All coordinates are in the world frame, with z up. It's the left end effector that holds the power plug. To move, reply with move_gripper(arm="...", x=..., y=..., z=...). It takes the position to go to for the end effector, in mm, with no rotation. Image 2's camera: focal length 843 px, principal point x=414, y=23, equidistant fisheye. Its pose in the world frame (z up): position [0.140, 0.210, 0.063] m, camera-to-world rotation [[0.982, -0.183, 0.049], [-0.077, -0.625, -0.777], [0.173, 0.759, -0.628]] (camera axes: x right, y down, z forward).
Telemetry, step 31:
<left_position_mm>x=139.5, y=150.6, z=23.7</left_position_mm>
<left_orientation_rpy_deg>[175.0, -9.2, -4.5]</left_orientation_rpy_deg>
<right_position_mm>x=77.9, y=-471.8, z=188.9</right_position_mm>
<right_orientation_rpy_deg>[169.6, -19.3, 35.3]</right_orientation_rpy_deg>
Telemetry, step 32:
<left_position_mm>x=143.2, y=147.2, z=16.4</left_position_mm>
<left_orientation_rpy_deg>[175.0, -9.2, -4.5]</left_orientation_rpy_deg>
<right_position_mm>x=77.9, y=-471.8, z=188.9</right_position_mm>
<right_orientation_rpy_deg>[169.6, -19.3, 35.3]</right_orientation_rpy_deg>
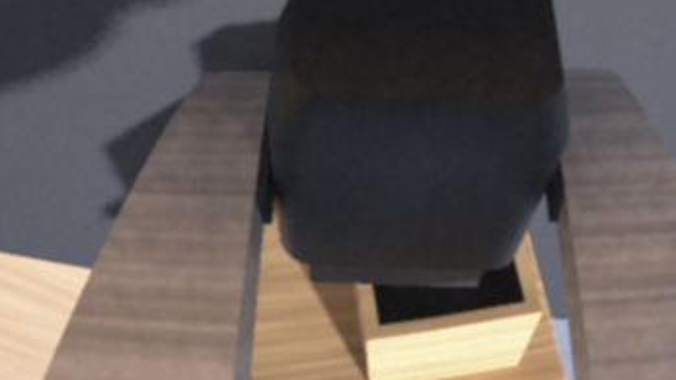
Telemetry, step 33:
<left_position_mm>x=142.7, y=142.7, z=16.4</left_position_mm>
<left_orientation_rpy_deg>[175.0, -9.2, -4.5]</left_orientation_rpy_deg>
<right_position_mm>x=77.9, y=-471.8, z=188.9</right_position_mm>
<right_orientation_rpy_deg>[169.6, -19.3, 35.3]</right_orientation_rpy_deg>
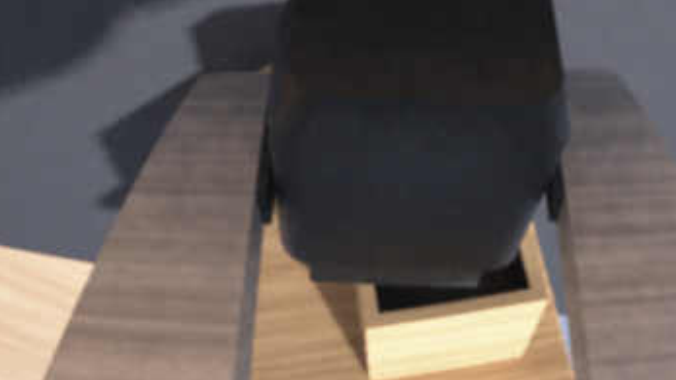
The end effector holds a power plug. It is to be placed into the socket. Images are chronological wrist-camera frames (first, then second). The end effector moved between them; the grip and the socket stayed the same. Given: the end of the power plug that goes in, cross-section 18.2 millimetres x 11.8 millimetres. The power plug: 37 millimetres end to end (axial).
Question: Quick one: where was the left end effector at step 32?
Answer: x=143.2, y=147.2, z=16.4
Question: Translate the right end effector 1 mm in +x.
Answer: move_gripper(arm="right", x=78.9, y=-471.8, z=188.9)
